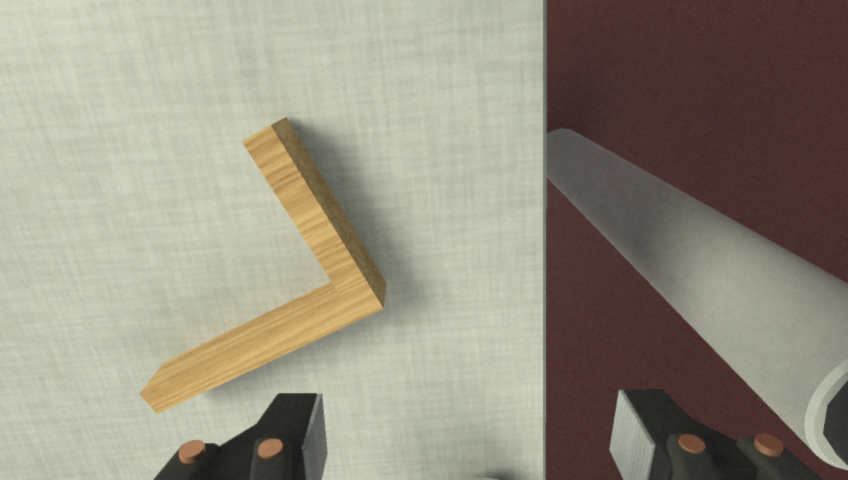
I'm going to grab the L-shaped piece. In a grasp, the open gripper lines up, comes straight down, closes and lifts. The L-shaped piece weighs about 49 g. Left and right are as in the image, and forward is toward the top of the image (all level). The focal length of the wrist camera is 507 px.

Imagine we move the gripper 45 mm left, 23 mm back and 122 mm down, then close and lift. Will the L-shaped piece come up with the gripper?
Yes

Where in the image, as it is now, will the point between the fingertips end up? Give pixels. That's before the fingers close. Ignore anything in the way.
[349, 284]

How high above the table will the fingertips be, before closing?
18 mm

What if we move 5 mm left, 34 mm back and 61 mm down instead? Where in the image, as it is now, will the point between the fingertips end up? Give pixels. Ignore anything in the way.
[436, 381]

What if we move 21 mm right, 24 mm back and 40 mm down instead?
[520, 394]
